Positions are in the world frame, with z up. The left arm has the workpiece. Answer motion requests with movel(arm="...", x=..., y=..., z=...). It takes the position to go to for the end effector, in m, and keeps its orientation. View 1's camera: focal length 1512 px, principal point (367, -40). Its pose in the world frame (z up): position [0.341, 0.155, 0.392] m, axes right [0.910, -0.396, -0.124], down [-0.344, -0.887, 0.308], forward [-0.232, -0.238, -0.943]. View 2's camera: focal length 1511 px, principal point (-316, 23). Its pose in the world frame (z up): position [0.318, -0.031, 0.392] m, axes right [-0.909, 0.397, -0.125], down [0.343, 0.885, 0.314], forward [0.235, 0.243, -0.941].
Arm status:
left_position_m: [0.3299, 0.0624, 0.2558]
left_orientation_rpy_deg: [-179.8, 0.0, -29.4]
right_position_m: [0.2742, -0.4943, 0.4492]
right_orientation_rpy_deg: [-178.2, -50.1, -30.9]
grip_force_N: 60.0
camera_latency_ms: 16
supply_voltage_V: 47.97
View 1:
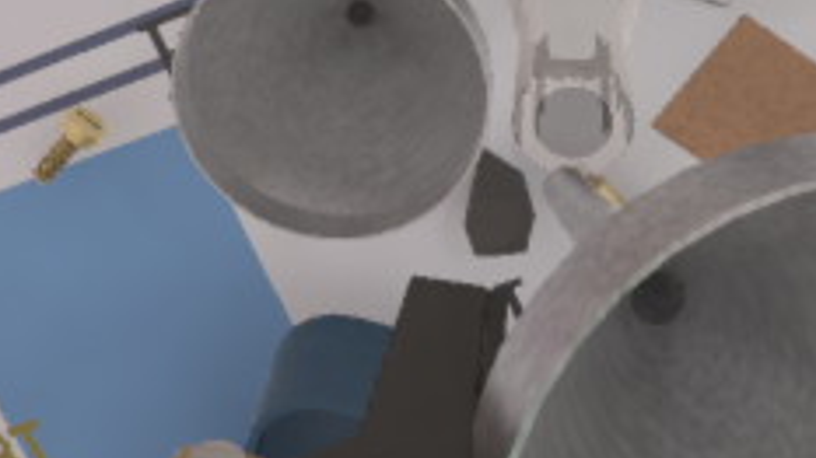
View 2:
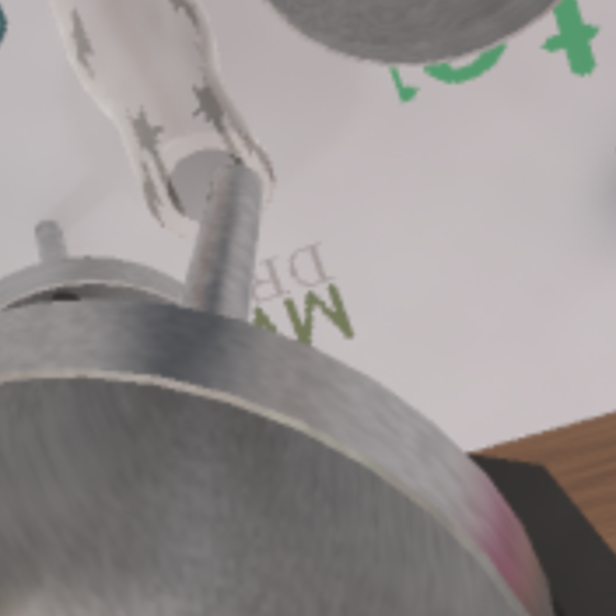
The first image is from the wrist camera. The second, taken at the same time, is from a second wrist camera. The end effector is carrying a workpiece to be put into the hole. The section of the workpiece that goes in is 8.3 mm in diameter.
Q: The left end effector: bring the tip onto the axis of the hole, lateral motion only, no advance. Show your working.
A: Now at [0.3299, 0.0624, 0.2558]
Move by [0.0029, 0.0043, 0.0000]
x: 0.3299 + 0.0029 = 0.3328
y: 0.0624 + 0.0043 = 0.0667
z: 0.2558 + 0.0000 = 0.2558
So: movel(arm="left", x=0.3328, y=0.0667, z=0.2558)
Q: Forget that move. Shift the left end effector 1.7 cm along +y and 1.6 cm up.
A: movel(arm="left", x=0.3299, y=0.0794, z=0.2718)
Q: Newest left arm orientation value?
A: [-179.8, 0.0, -29.4]
